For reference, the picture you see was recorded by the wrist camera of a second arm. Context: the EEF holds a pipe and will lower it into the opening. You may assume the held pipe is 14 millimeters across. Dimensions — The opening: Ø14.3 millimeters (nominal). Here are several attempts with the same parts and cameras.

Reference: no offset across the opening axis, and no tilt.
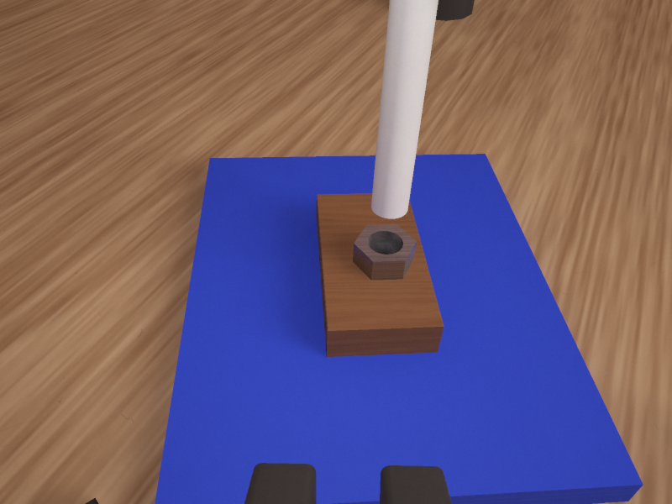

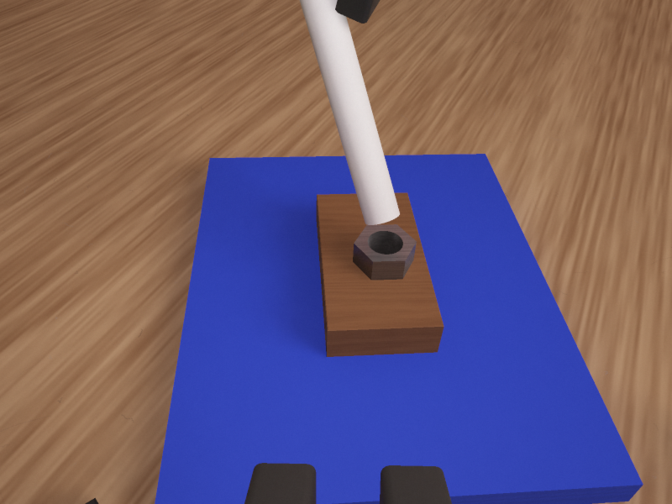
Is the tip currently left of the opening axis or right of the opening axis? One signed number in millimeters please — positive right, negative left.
-2
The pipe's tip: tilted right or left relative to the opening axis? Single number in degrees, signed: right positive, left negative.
21

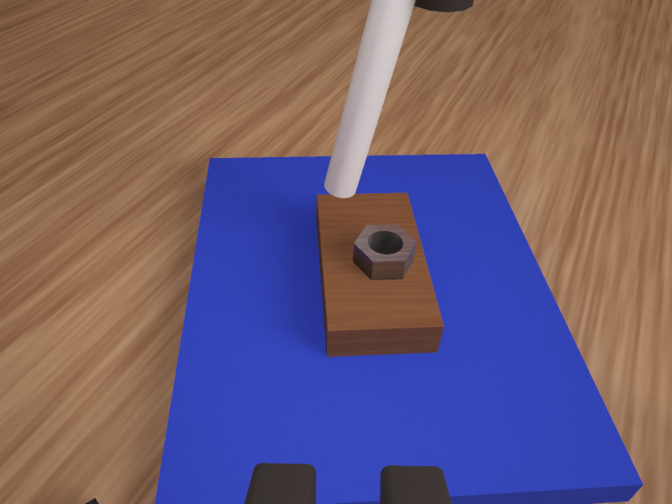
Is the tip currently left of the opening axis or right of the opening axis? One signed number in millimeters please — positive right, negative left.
-20
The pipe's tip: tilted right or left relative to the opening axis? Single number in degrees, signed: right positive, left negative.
-11

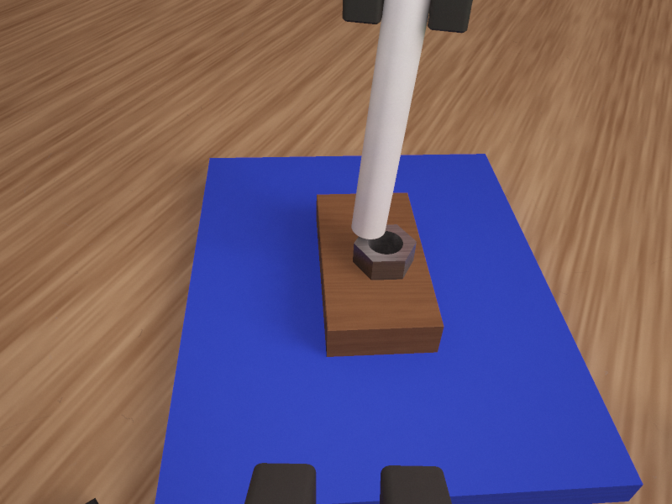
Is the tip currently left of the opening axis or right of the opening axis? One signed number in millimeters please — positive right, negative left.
-7
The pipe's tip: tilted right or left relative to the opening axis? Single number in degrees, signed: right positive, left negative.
-4
